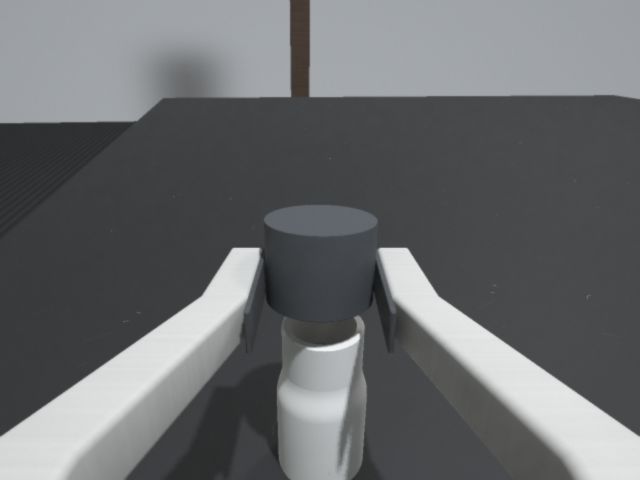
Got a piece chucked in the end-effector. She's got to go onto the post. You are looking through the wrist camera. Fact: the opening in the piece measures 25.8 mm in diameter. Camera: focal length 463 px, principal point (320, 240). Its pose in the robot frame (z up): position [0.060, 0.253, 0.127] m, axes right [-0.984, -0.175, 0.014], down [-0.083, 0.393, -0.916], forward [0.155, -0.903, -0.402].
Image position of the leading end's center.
(319, 296)

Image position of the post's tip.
(323, 324)

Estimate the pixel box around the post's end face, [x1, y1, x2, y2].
[283, 303, 362, 348]

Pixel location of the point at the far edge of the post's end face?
(323, 303)

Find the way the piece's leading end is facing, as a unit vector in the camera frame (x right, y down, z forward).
[-0.01, 0.95, 0.32]

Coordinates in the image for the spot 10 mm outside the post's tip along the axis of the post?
(323, 294)

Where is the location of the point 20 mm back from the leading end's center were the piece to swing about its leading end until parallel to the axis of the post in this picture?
(320, 231)

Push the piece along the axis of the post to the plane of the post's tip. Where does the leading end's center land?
(319, 323)

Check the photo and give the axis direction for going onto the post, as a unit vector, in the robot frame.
[0.00, 0.00, -1.00]

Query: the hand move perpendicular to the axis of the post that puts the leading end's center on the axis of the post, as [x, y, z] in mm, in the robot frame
[-1.2, 0.3, 0.0]

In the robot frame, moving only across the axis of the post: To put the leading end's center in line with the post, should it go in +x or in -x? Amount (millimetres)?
-x, 1.2 mm

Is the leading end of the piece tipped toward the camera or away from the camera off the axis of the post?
Toward

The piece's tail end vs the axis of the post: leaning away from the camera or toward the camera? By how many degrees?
Away, 5°
